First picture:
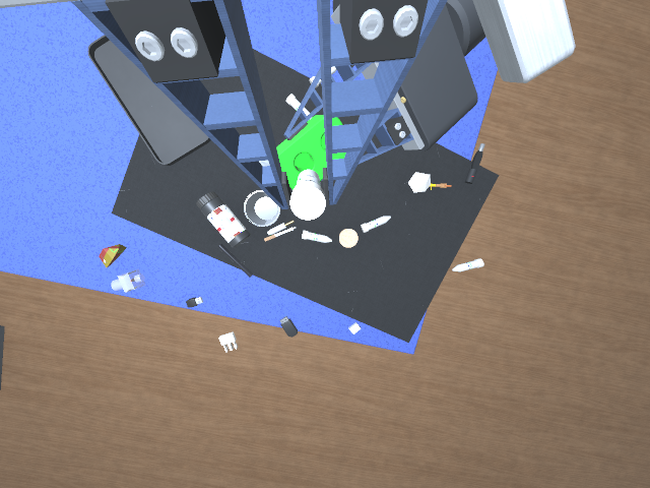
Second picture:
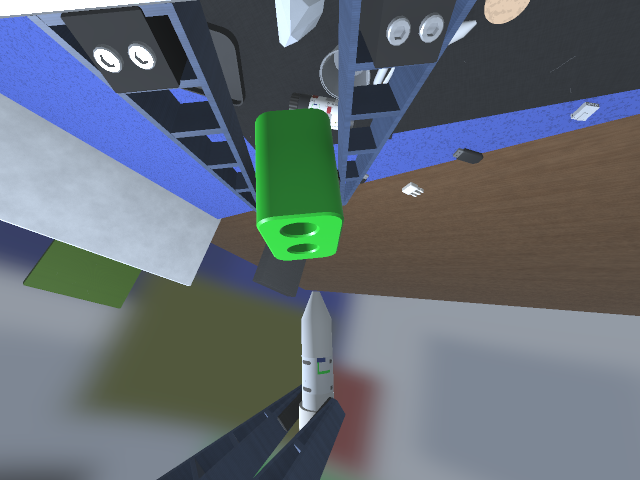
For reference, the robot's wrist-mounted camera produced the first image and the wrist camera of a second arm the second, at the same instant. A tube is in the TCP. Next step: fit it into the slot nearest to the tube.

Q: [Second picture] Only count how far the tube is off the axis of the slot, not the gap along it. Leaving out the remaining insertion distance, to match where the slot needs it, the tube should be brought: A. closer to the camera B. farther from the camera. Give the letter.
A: A
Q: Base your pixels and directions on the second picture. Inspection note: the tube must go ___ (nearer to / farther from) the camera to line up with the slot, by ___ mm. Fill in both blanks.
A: Nearer to, 2.7 mm
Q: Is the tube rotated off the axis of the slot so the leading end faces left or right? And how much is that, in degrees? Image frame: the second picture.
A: Right, 4 degrees
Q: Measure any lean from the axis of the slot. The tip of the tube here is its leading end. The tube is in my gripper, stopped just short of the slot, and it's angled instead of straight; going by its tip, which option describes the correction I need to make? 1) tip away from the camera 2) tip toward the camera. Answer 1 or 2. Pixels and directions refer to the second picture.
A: 1
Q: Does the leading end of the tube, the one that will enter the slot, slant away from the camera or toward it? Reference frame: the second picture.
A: toward
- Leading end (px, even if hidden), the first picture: (308, 176)
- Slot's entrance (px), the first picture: (304, 163)
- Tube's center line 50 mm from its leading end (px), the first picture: (308, 198)
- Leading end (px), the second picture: (315, 291)
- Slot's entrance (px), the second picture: (303, 249)
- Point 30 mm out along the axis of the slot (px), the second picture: (308, 310)
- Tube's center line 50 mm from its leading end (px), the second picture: (318, 407)
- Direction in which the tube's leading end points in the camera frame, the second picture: [-0.03, -0.98, 0.22]
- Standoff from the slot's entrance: 21.1 mm
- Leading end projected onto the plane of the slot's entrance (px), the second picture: (312, 250)
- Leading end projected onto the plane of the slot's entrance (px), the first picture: (305, 170)
